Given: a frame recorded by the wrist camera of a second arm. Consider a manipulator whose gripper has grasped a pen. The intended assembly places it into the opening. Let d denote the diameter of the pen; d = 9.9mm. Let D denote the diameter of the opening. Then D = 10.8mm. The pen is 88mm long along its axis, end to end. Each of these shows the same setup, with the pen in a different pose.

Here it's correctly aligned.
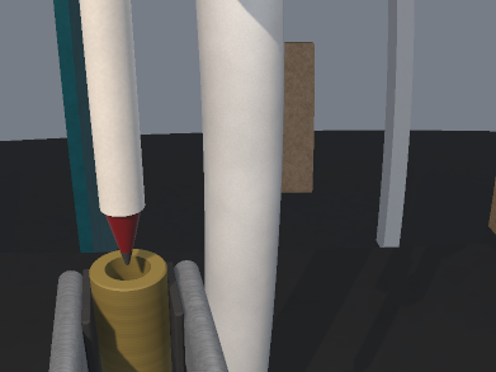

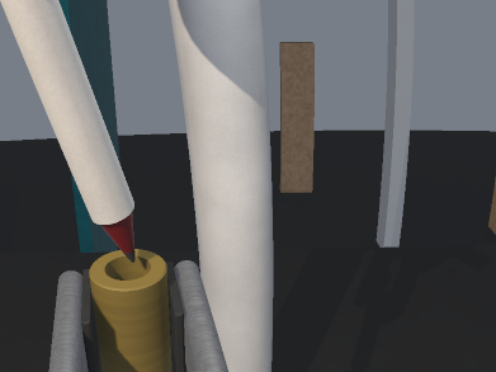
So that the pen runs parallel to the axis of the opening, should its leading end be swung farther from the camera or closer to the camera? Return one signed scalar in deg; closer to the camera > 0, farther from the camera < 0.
+7
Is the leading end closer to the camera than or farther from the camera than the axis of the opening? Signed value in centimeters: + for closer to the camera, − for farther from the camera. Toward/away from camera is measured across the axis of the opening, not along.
+0.01
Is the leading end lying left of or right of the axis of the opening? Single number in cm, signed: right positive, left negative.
+0.14
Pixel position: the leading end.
[133, 261]
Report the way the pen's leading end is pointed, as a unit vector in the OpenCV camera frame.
[0.29, 0.78, 0.55]
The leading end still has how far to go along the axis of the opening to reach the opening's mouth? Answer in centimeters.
0.17 cm

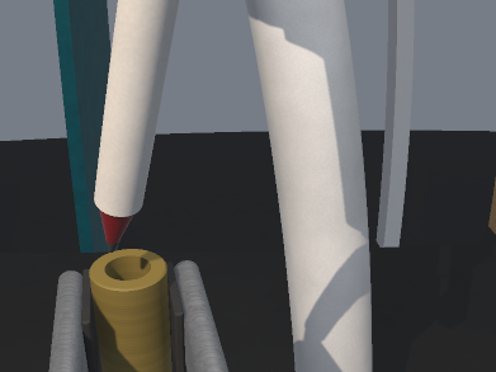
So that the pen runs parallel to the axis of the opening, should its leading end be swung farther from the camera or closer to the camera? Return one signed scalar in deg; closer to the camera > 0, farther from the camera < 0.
+16
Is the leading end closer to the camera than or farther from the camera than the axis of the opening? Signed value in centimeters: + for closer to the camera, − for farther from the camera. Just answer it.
+0.42
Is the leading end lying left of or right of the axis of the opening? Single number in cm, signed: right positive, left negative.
-0.34
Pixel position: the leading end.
[110, 251]
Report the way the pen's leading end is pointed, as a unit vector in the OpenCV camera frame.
[-0.13, 0.74, 0.66]
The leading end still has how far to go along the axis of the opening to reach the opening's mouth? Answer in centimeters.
0.72 cm

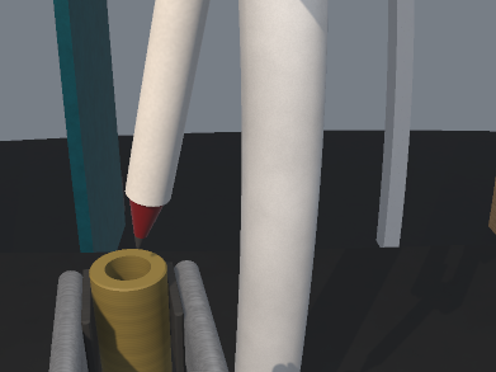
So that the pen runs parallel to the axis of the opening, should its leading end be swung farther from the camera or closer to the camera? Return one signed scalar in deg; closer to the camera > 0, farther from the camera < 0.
+9
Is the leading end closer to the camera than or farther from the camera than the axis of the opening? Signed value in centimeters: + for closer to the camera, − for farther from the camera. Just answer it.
-0.08
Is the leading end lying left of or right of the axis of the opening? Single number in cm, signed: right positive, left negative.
+0.28
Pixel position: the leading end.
[138, 247]
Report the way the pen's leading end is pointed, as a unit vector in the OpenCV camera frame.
[-0.14, 0.81, 0.57]
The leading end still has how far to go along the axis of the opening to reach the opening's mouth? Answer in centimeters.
0.48 cm

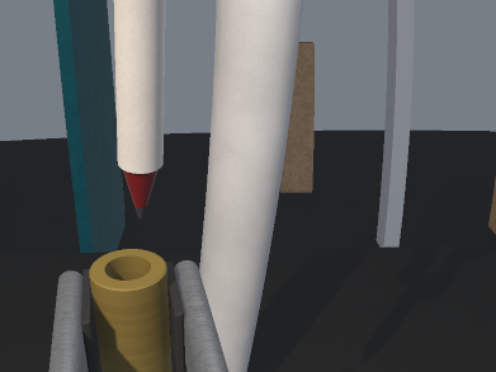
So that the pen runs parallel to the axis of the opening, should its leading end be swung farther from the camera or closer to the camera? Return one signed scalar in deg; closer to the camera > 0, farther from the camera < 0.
+8
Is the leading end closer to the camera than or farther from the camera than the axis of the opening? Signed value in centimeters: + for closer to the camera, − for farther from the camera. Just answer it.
-0.53
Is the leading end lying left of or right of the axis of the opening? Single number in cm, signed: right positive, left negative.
+0.39
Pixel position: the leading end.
[140, 218]
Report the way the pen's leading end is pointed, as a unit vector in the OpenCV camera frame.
[0.00, 0.82, 0.57]
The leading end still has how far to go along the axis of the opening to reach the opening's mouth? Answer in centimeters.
0.99 cm

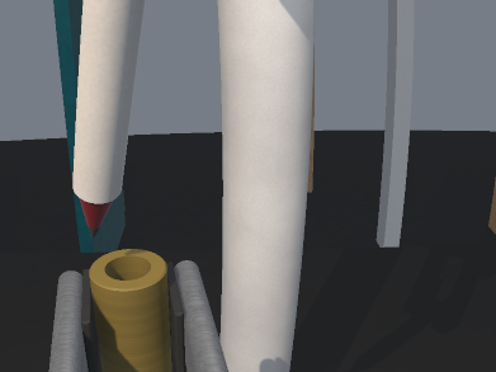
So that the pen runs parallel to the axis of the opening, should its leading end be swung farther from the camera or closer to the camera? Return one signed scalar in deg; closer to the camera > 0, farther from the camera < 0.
+20
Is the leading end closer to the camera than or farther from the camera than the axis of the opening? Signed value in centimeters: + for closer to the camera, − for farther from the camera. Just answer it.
+0.23
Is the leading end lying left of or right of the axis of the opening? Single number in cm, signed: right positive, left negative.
-0.70
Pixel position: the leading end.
[93, 235]
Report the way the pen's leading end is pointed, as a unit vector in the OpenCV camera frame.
[-0.11, 0.69, 0.71]
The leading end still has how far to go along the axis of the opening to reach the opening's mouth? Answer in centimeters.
1.06 cm

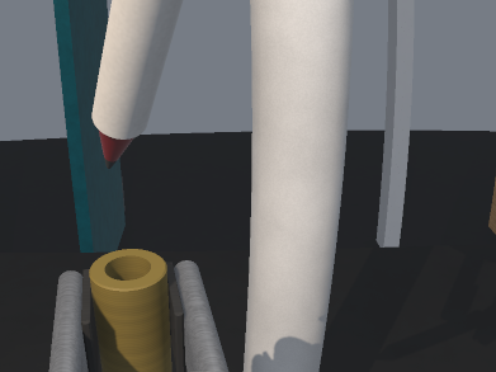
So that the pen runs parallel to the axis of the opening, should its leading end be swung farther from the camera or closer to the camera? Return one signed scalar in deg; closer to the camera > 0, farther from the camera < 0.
+32
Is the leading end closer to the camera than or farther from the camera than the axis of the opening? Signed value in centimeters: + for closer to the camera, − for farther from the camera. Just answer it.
+1.02
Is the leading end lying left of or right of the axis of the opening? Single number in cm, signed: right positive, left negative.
-0.20
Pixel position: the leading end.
[108, 166]
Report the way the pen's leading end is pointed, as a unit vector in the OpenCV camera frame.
[-0.17, 0.52, 0.84]
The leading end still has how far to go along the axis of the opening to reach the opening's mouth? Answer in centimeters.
2.95 cm
